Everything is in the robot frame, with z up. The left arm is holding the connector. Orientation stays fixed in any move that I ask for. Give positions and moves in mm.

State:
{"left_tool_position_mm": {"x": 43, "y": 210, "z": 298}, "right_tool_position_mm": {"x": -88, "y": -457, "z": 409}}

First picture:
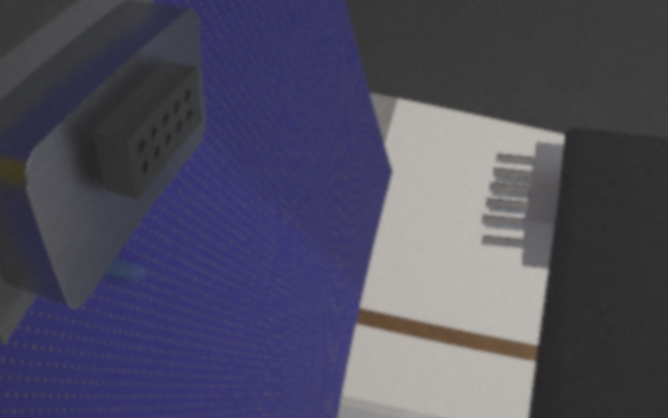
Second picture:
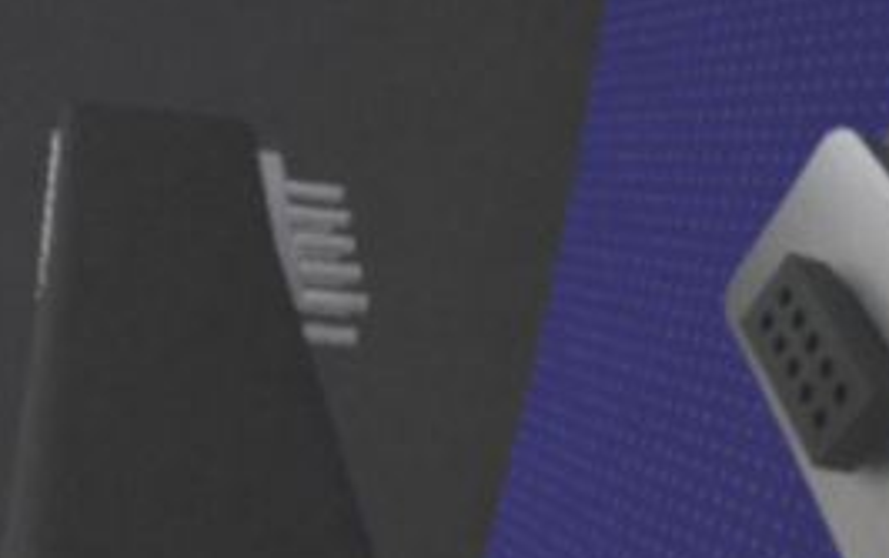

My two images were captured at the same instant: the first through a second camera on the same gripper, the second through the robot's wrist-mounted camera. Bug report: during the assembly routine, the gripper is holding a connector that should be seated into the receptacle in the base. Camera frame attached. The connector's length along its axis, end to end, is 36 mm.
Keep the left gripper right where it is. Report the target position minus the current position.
{"x": 0, "y": 0, "z": 0}

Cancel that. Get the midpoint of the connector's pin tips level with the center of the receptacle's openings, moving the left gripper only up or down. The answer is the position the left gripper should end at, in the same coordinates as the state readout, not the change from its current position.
{"x": 43, "y": 210, "z": 225}
